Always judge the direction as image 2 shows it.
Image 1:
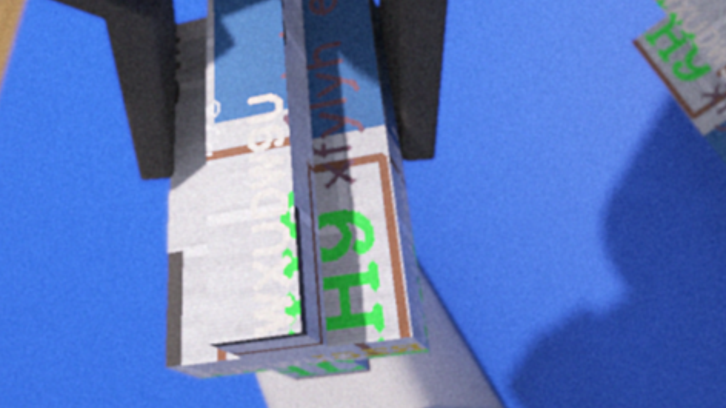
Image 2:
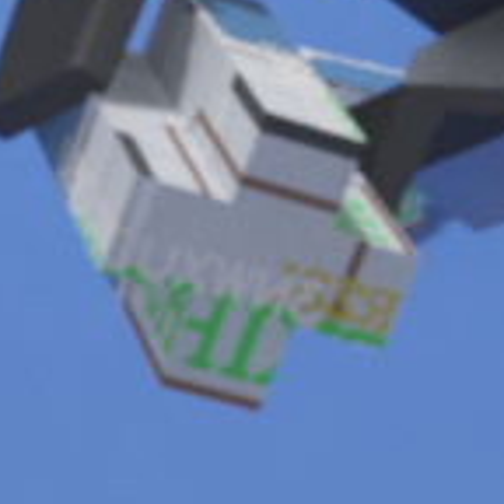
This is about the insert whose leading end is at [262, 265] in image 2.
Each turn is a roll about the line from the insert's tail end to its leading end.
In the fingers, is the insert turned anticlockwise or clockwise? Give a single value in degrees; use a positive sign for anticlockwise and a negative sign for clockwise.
+17
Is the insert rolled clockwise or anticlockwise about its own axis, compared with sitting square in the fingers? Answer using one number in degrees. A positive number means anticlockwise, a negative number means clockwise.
+17
